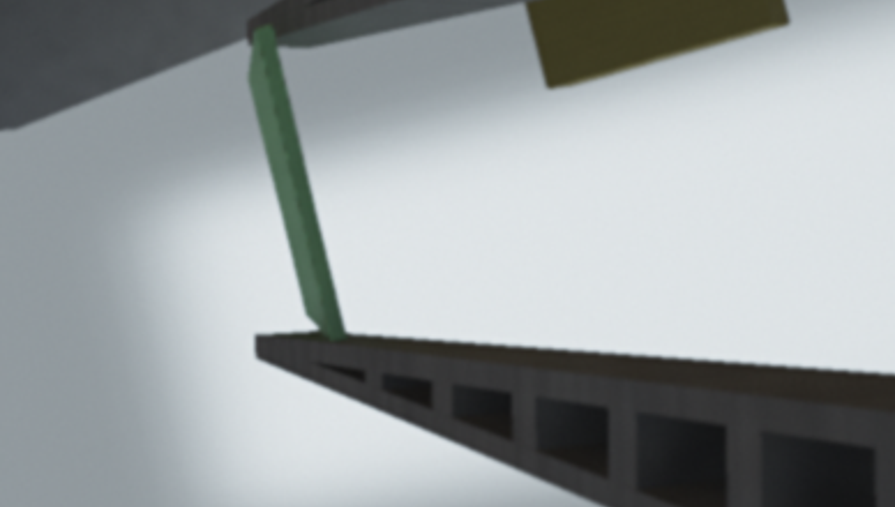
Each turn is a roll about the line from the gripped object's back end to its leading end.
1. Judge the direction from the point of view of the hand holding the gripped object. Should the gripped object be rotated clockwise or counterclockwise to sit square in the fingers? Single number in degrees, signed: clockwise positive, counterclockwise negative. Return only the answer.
+12

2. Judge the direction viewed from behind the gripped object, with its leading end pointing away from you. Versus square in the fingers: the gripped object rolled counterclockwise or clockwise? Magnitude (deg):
Counterclockwise, 12°

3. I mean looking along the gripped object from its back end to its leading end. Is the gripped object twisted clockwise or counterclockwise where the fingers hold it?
Counterclockwise

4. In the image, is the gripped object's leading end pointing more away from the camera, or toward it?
Away
